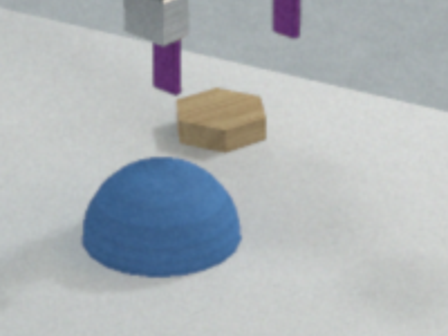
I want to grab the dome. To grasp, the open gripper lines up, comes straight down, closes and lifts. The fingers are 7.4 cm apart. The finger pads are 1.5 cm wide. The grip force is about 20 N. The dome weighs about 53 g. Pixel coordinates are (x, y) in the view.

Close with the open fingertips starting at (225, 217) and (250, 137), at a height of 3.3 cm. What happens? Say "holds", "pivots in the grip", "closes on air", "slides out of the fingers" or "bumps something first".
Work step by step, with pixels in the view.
Way in: clear.
Between the pads: nothing. They close 1.0 cm short of it.
Answer: closes on air
